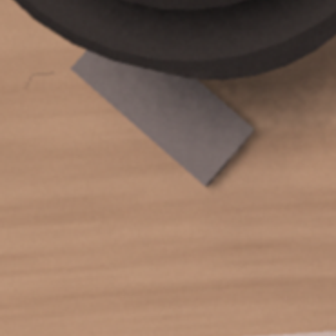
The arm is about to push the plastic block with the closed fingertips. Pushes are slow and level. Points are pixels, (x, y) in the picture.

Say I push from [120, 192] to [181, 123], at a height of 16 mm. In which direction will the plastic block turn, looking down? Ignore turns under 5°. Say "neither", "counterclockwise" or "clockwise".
counterclockwise
